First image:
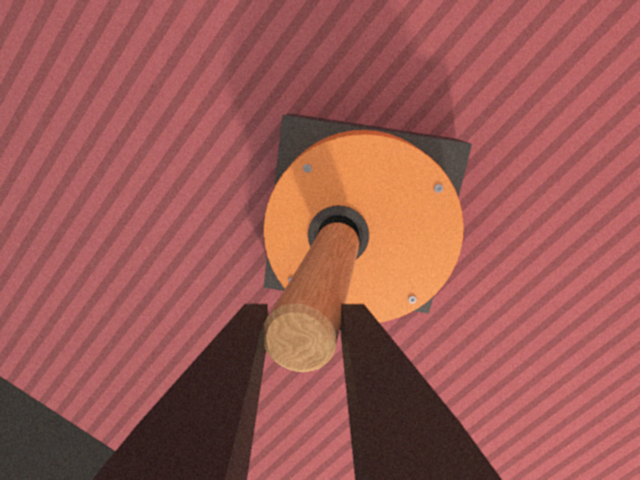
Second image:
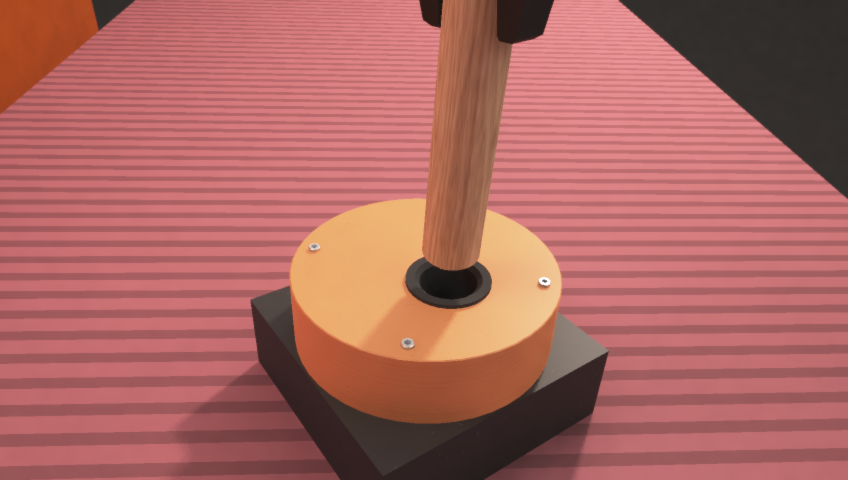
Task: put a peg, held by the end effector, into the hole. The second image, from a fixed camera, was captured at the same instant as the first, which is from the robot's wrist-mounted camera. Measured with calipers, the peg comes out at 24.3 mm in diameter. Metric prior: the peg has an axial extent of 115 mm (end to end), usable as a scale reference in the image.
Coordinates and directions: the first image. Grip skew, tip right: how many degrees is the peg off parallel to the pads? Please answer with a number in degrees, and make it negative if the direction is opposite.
10

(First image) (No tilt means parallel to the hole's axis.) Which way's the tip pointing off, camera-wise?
Away from the camera.

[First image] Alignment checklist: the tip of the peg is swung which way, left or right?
right

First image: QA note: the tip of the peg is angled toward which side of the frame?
Right

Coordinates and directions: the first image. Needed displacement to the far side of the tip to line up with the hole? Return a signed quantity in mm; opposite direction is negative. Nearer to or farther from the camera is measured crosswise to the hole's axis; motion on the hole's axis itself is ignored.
0

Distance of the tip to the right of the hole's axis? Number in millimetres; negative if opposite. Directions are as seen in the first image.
0
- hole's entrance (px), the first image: (338, 236)
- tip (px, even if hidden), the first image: (337, 242)
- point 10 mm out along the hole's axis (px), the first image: (338, 241)
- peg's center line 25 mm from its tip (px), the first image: (332, 255)
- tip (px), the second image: (450, 254)
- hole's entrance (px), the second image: (448, 277)
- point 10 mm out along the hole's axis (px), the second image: (450, 258)
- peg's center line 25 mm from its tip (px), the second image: (456, 206)
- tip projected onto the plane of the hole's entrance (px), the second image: (448, 277)
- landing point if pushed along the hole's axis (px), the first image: (338, 236)
